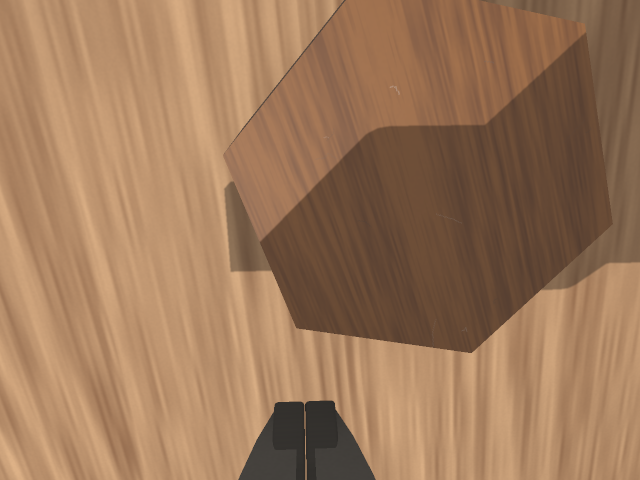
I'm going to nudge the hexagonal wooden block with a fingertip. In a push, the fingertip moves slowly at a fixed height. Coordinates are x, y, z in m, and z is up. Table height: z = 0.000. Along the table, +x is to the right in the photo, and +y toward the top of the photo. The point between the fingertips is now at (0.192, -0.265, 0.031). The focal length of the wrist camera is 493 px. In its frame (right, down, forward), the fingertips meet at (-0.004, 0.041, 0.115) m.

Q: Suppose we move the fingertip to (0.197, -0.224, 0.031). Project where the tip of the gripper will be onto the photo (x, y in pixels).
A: (326, 255)

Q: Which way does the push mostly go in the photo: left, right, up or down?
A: up

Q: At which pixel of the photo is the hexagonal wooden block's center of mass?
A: (405, 169)

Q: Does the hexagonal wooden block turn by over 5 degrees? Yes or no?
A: Yes
